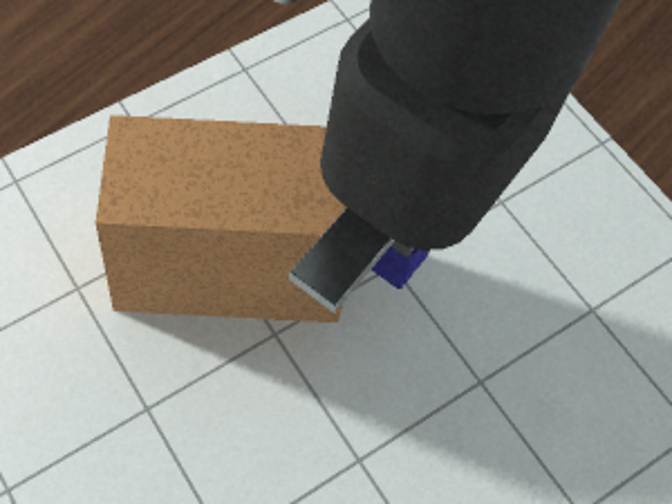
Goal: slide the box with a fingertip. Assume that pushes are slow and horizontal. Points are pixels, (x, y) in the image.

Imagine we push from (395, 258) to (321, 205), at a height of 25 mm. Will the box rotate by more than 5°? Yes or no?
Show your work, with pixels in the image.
In the image, it goes mostly left.
The center of mass is at (230, 224). Projected to the push's height, it's at (229, 240).
The push's line passes above the center of mass.
Pushing left, above the center of mass, turns it counterclockwise.
Answer: Yes
